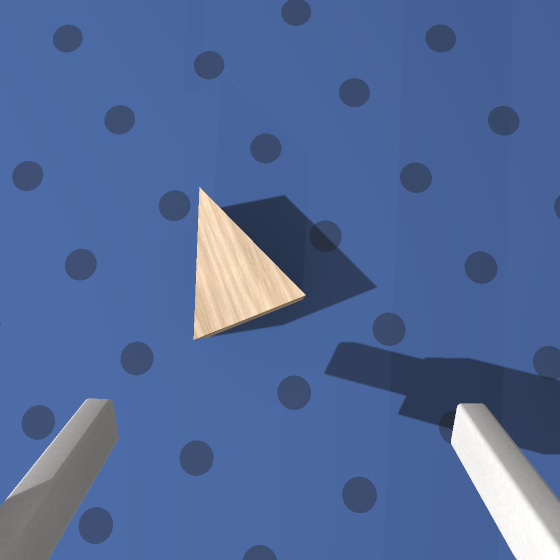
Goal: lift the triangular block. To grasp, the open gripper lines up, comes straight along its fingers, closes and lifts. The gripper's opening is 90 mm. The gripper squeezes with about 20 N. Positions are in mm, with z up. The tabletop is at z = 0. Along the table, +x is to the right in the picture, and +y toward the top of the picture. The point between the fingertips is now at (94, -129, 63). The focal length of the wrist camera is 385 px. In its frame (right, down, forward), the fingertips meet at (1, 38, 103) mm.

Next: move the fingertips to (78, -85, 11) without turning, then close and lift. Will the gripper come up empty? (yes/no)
no

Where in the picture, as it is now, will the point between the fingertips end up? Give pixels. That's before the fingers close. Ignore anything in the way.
(246, 280)

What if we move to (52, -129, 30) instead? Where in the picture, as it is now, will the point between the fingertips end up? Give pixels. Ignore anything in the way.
(165, 397)
